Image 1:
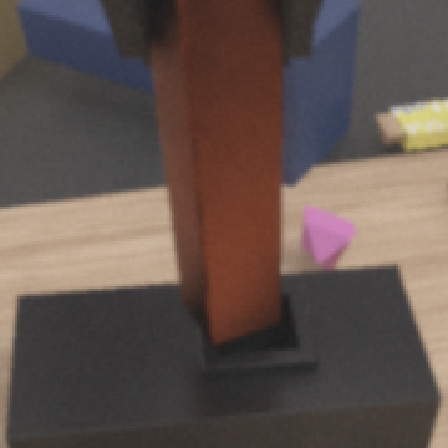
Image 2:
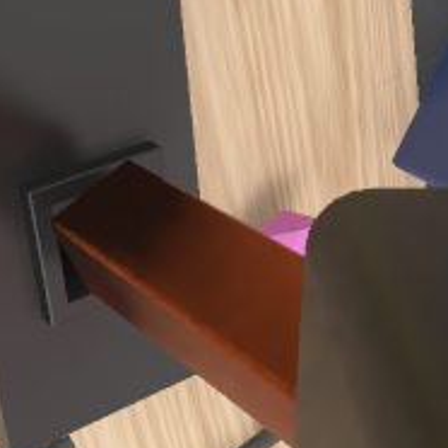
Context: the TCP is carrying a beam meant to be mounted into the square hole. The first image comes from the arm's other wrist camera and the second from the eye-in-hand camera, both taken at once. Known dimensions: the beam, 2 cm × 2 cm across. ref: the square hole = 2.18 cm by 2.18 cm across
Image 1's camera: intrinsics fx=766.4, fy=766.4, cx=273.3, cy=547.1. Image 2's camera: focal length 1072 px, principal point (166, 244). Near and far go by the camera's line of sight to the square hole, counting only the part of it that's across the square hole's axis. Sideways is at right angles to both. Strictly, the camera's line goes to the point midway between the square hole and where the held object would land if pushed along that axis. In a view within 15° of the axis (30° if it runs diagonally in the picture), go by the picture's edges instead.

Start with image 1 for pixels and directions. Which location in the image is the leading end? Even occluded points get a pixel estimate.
(230, 308)
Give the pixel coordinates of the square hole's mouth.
(254, 324)
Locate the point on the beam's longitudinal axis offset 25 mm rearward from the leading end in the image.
(225, 220)
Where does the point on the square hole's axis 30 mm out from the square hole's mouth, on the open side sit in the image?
(251, 222)
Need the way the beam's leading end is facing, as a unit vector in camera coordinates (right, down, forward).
[0.00, 0.54, 0.84]
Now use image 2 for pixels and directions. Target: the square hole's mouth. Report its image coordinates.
(107, 237)
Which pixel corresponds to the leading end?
(111, 227)
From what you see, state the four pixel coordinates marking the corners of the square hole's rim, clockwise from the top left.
(51, 205), (147, 171), (158, 266), (67, 303)
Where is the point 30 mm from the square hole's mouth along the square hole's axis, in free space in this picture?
(190, 294)
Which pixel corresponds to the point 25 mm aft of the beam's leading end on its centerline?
(183, 275)
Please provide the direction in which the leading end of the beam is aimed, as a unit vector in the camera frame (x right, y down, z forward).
[-0.54, -0.34, 0.77]
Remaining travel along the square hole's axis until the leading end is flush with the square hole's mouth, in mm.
8.0 mm
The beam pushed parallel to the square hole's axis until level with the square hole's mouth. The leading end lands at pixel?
(91, 214)
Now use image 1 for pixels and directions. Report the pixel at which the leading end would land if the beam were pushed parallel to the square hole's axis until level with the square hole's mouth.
(231, 333)
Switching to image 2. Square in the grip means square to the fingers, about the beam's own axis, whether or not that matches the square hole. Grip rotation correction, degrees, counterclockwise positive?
-27°
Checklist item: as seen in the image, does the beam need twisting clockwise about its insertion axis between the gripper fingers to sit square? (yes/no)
Yes
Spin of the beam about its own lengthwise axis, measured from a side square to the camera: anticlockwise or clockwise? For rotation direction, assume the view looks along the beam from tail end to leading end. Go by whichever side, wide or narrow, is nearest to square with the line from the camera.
clockwise
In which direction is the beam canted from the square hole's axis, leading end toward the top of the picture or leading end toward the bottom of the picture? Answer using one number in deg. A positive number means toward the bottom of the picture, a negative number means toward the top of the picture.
0
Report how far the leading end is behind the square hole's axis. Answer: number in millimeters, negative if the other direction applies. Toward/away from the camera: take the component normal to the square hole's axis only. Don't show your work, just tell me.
-6.4
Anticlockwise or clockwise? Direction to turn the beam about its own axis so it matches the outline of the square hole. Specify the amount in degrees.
clockwise, 20 degrees
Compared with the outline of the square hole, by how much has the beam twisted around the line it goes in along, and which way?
Anticlockwise, 20°.
